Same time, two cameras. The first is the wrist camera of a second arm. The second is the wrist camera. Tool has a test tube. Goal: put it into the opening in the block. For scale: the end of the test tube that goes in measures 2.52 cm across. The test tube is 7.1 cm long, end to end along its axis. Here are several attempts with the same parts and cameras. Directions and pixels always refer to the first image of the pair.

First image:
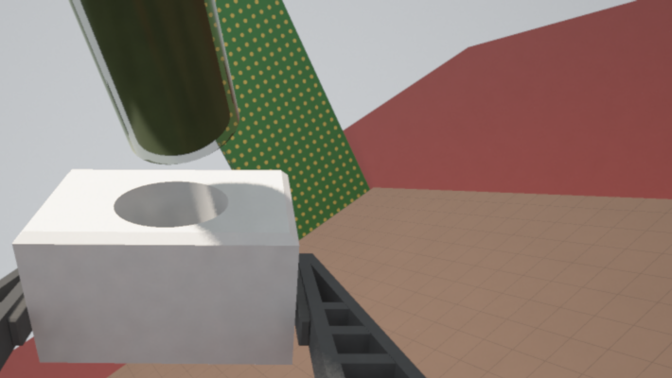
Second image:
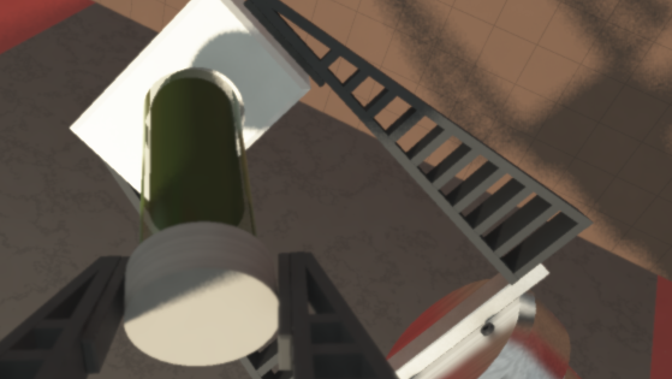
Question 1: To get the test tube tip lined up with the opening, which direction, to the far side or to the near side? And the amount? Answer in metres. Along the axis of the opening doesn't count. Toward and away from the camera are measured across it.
0.003 m to the near side
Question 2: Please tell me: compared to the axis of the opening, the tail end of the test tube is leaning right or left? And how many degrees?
12.4 degrees left
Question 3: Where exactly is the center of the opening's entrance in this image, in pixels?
(171, 202)
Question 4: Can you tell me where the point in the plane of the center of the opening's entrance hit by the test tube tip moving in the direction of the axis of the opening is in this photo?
(188, 196)

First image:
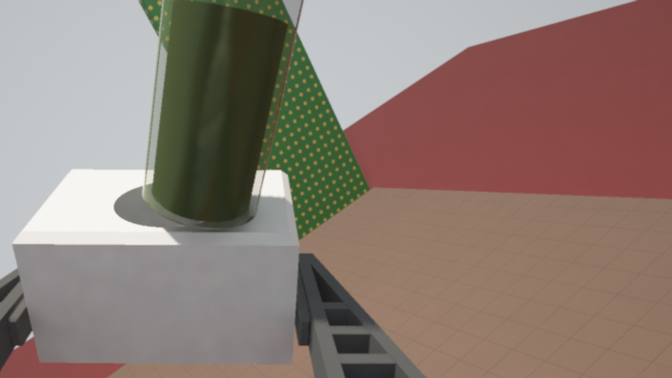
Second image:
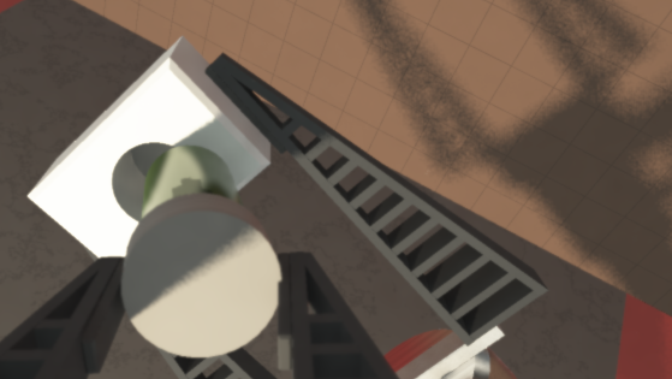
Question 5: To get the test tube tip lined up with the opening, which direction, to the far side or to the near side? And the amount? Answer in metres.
0.007 m to the far side
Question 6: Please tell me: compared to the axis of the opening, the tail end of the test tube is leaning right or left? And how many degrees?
10.5 degrees right
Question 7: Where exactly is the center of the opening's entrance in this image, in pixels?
(171, 202)
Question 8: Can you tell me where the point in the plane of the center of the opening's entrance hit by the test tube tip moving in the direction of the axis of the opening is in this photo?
(200, 213)

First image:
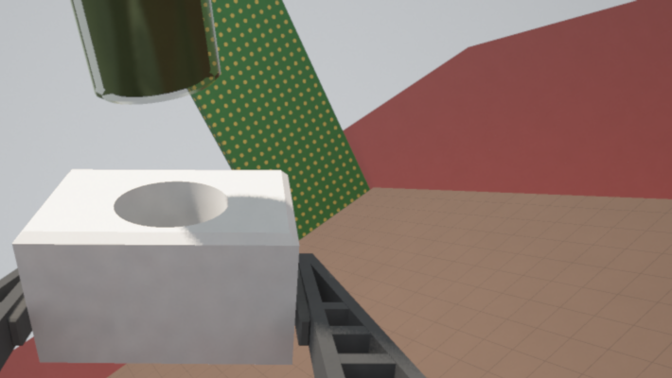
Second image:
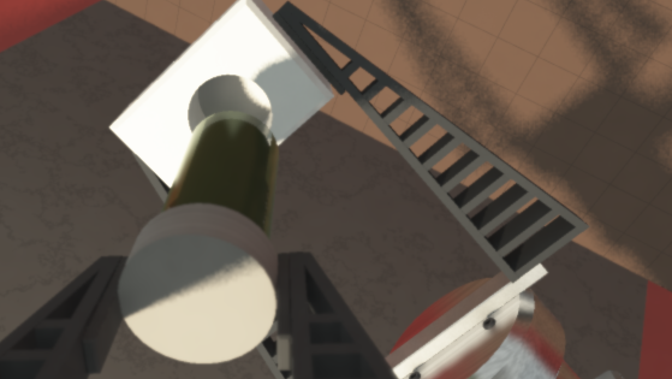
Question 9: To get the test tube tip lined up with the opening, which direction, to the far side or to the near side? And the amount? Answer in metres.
0.004 m to the far side
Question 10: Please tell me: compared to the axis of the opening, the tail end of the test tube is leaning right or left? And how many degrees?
7.2 degrees left
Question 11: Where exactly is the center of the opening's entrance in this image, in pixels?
(171, 202)
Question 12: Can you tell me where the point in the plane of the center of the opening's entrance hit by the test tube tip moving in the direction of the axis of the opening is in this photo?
(167, 210)

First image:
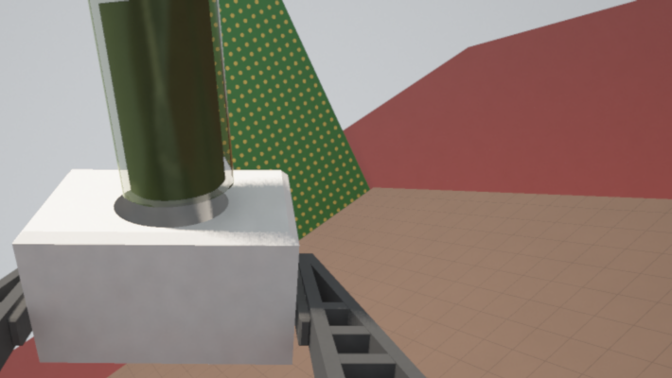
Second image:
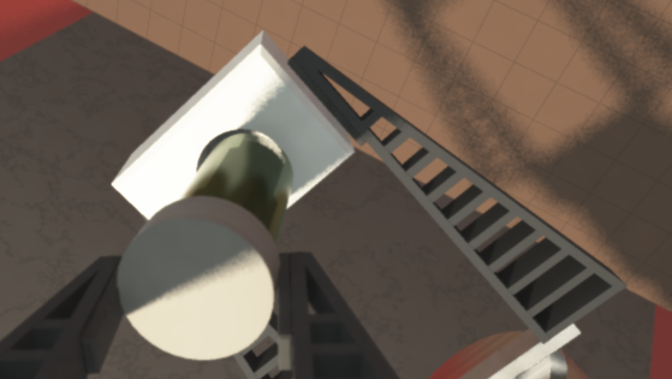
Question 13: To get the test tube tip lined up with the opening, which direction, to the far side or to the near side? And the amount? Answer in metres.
0.001 m to the far side
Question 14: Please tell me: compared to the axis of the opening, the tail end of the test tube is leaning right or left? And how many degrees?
3.9 degrees left
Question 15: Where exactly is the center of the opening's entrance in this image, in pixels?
(171, 202)
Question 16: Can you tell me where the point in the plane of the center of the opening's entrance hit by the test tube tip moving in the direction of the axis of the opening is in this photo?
(180, 204)

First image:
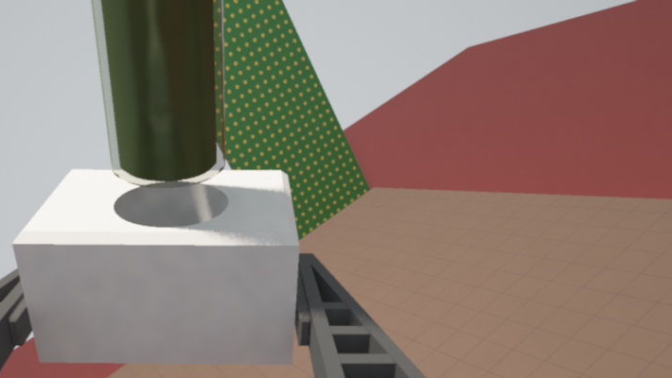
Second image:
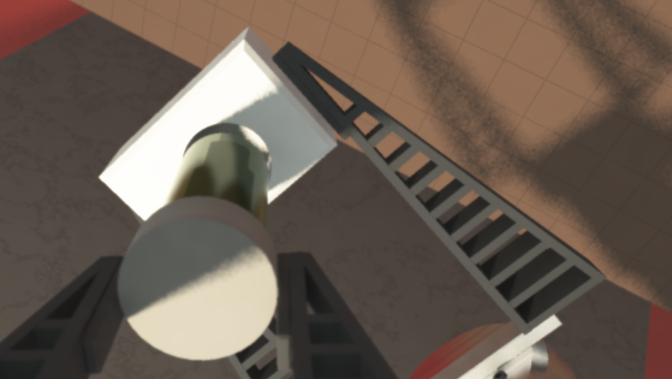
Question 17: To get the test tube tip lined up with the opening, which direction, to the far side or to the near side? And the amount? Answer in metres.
0.000 m
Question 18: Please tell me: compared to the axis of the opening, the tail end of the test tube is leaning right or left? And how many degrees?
0.0 degrees
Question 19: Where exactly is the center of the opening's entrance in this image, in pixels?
(171, 202)
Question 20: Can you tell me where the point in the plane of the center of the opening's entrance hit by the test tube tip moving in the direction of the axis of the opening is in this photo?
(171, 202)
